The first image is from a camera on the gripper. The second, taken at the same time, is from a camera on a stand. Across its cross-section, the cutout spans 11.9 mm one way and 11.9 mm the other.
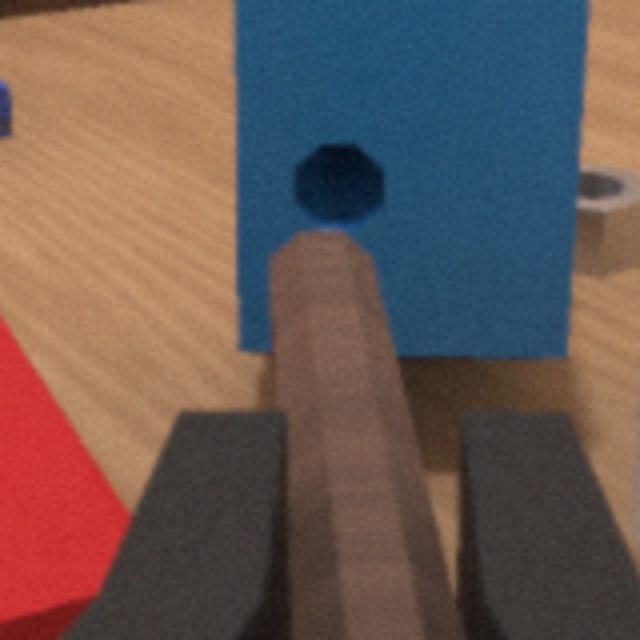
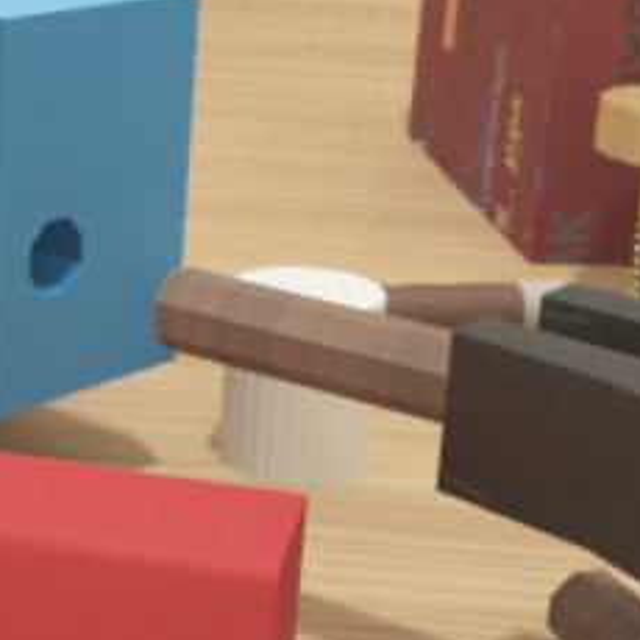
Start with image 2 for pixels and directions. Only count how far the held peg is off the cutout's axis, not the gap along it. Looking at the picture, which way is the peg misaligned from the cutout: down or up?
Down

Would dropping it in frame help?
No

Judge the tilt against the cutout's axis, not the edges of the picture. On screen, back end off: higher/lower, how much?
Higher, 2°

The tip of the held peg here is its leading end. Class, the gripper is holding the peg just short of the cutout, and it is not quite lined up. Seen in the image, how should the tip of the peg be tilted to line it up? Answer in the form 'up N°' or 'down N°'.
up 2°

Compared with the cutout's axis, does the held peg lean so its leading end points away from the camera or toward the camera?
Toward

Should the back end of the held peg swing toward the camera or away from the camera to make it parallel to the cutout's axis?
Toward

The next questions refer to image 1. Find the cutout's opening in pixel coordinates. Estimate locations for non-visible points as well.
(339, 187)

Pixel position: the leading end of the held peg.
(320, 278)

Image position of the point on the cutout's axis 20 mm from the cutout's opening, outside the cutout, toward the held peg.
(334, 245)

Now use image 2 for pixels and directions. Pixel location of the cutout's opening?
(56, 256)

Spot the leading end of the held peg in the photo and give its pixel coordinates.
(176, 307)

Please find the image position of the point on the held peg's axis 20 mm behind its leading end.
(293, 337)

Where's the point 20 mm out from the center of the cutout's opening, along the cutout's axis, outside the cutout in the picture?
(154, 285)

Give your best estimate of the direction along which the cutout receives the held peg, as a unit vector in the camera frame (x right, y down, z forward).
[-0.72, -0.26, 0.65]

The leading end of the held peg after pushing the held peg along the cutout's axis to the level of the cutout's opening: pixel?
(49, 268)

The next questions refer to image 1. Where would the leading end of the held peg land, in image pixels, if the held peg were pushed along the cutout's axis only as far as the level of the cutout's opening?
(328, 199)
